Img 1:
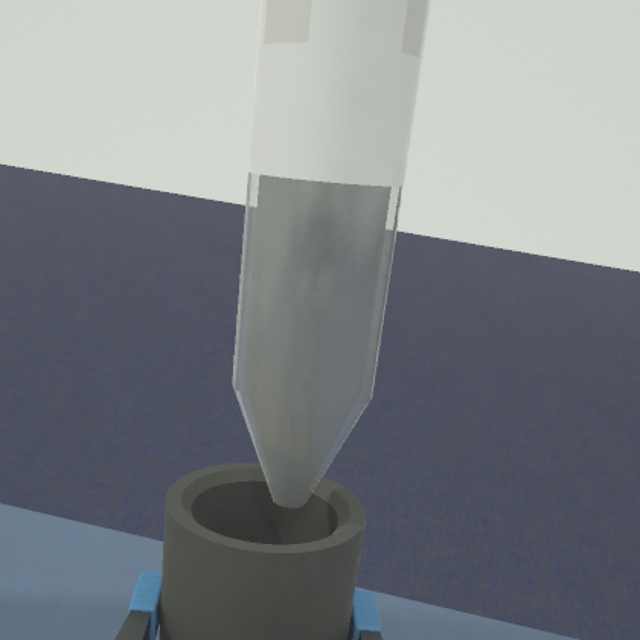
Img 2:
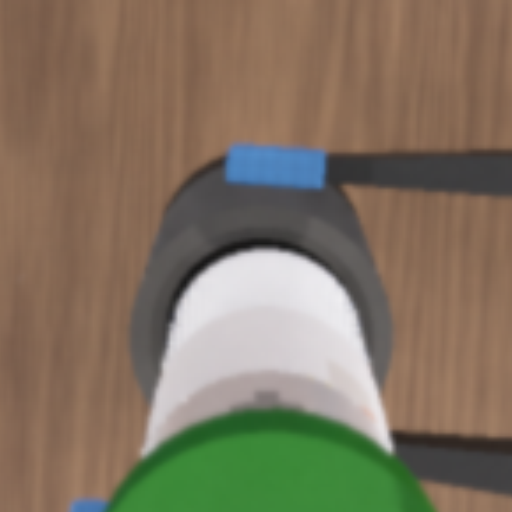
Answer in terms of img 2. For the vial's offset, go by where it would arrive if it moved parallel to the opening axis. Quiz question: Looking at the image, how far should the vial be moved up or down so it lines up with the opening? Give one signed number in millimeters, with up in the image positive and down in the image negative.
-4.4 mm

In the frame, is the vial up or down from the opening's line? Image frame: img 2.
It's up from the line in the frame.

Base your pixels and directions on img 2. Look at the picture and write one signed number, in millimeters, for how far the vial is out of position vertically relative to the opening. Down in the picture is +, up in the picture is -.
-4.4 mm
